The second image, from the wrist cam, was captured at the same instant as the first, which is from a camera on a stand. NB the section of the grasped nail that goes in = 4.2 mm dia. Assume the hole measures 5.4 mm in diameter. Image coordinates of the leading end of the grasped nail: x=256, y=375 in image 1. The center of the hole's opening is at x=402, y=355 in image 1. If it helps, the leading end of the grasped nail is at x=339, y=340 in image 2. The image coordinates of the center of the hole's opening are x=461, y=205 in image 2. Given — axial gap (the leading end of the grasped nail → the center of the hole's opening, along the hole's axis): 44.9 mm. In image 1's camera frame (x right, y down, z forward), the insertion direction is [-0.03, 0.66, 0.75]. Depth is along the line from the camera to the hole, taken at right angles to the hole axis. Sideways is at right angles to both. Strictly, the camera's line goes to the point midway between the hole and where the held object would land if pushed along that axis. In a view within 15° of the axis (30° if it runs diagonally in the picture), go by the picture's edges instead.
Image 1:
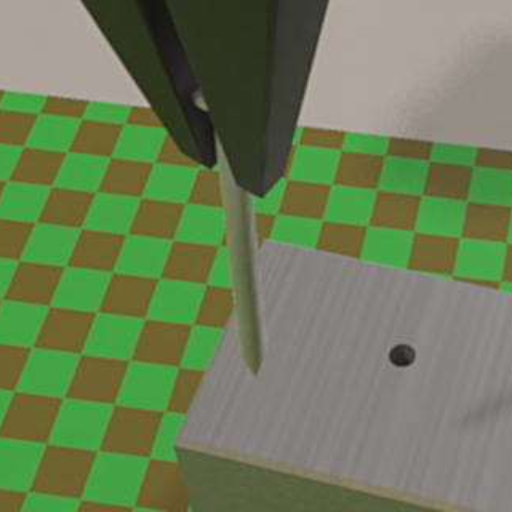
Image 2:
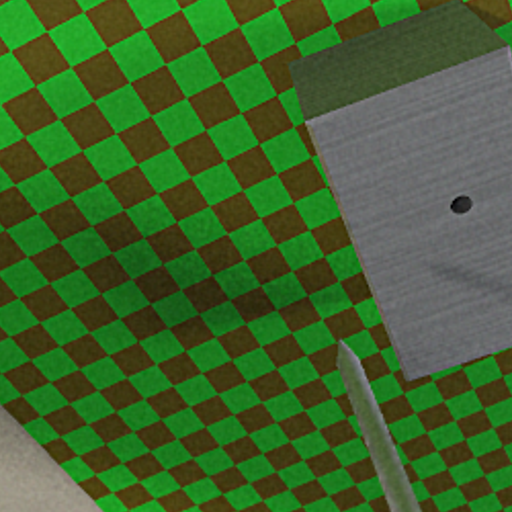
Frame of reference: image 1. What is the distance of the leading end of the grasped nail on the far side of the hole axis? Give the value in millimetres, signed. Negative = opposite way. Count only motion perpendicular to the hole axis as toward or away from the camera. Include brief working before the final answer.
Image 1: tip at x=256, y=375, hole at x=402, y=355
Image 2: tip at x=339, y=340, hole at x=461, y=205
Let g be the gap along the axis, d the offset away from image 1's camera, and s the offset to the right in image 1
s ≈ -25.4 mm
In image 1 it looks -1.8 mm out along the axis: 0.53 g + 0.84 d + 0.07 s = -1.8
In image 2 it looks 11.3 mm out along the axis: 0.59 g - 0.17 d + 0.79 s = 11.3
Solving: g = 45.0 mm, d = -28.4 mm
=> -28.4
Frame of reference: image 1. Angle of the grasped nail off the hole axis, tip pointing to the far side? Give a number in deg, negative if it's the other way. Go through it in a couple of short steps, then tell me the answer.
If it were straight, the grasped nail would be seen about 32° from end-on
It's seen about 37° from end-on
Its tail end leans 37 - 32 = 5° to the far side, so its tip points to the near side
=> -5
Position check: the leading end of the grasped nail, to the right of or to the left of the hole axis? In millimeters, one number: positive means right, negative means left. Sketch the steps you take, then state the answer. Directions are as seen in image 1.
Tip at x=256, y=375, hole at x=402, y=355
Gap along the axis ≈ 44.9 mm
Pushed straight in, it lands at x=281, y=507
Its miss has a component of 136.7 px left
Scale that way ≈ 5.39 px/mm
Offset = 136.7 / 5.39 = 25.4 mm
=> -25.4
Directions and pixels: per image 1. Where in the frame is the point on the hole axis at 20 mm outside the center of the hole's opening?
x=399, y=297
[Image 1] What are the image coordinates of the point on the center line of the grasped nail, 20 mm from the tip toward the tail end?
x=247, y=292
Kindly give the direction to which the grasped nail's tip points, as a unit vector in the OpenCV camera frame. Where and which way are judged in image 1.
[-0.05, 0.72, 0.69]
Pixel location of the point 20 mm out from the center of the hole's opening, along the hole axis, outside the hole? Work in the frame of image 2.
x=488, y=251
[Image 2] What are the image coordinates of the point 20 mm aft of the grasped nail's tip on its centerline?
x=369, y=417
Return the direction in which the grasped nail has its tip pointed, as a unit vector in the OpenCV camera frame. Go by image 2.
[-0.17, -0.42, 0.89]
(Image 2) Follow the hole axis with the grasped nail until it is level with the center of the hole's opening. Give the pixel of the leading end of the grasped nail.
x=309, y=216
